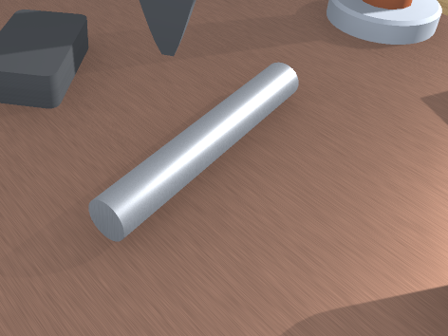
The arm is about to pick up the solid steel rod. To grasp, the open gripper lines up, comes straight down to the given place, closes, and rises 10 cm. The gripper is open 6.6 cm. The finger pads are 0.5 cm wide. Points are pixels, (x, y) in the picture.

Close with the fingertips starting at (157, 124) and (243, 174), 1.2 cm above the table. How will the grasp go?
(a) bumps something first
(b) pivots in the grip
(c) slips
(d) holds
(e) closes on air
d
